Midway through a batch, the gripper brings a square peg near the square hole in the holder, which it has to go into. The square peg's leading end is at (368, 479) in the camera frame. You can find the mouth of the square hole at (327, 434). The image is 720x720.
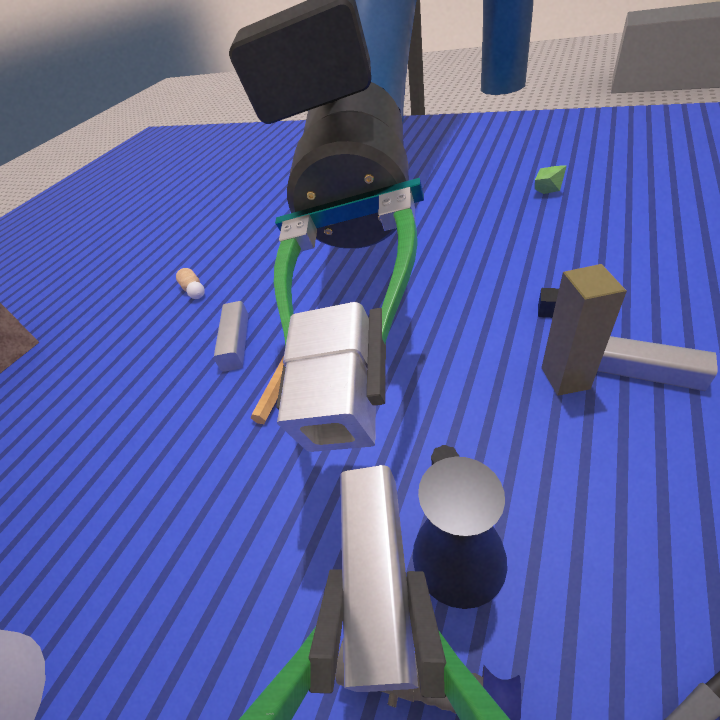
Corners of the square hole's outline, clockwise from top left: (296, 426), (341, 422), (357, 441), (315, 445)
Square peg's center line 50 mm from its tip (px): (379, 639)
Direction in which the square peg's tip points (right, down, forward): [-0.03, -0.75, 0.66]
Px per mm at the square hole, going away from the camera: 1.0
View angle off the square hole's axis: 66 deg
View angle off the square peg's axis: 64 deg
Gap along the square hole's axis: 18.1 mm
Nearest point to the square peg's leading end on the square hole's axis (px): (323, 479)
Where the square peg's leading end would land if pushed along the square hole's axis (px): (370, 433)
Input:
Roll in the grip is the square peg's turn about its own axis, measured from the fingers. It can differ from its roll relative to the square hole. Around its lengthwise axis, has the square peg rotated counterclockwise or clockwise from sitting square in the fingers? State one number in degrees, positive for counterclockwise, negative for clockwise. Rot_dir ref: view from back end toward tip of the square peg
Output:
+12
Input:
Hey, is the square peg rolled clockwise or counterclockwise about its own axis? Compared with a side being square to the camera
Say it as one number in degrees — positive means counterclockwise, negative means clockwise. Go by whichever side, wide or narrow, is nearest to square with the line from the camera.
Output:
+11
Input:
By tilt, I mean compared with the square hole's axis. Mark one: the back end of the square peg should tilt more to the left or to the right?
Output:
left
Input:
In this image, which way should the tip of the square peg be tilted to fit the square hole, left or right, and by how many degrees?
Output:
Right, 5 degrees
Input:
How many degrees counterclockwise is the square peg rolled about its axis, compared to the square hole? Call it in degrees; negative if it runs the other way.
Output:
-5
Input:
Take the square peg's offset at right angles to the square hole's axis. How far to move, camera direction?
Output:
2.9 mm away from the camera.
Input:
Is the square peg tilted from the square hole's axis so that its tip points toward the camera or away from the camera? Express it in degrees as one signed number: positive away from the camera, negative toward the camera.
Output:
+8
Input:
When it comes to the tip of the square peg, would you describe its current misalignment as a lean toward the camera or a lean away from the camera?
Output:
Away
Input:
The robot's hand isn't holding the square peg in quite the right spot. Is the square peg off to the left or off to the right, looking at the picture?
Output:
It's off to the right.
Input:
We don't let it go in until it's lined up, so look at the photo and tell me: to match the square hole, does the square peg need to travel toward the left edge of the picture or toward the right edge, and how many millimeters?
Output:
Toward the left edge, 16.6 mm
